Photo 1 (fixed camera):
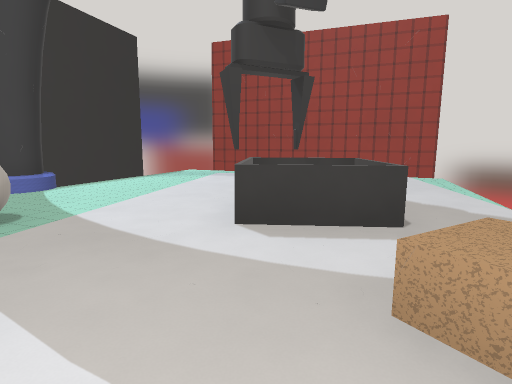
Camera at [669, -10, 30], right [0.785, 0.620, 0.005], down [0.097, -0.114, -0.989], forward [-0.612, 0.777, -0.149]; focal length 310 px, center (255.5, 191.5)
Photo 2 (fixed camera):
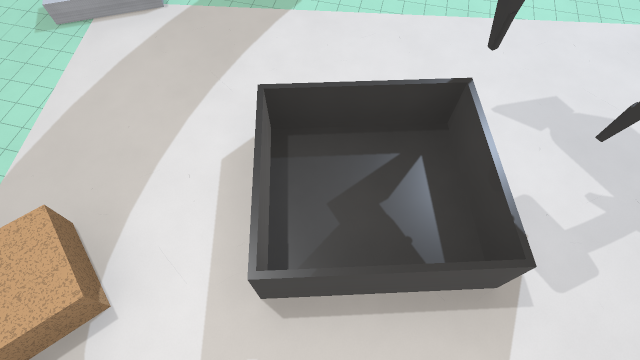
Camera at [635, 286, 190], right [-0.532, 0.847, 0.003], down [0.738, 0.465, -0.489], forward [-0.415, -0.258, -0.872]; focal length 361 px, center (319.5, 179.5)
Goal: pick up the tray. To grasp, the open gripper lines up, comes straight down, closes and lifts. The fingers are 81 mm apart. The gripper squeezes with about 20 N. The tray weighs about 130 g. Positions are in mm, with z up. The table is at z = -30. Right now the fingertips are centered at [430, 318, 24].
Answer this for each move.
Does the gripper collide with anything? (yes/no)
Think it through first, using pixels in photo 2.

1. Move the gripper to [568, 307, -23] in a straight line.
Path of the gripper's tip: [542, 89] to [412, 291]
Height above the table: 54 mm to 7 mm
After 27 mm, a finger hits the tray at [470, 83].
Answer: yes
